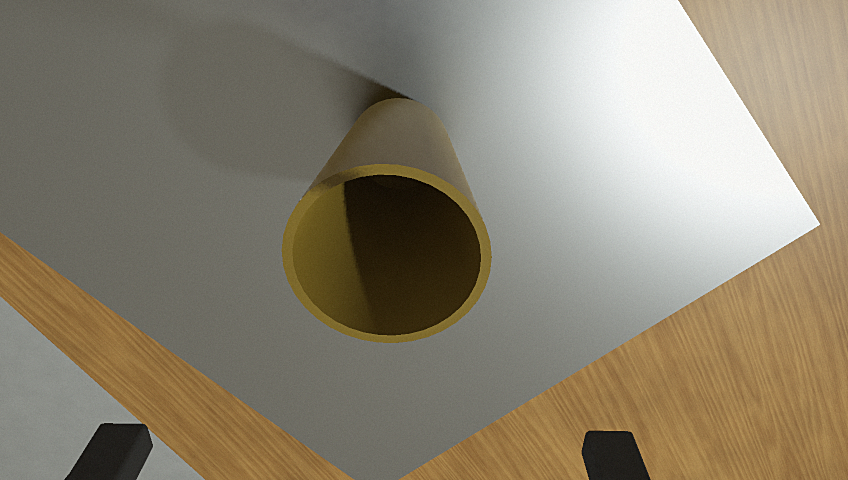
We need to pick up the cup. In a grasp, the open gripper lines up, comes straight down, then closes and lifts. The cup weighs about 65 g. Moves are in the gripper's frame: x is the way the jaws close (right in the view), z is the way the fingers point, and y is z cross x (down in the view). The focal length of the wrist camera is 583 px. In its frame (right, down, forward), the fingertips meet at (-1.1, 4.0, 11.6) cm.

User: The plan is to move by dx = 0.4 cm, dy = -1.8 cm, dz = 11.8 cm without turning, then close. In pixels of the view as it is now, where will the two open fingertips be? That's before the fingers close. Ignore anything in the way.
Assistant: (286, 141) and (524, 146)

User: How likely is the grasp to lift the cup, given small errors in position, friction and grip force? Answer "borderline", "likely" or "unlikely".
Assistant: unlikely
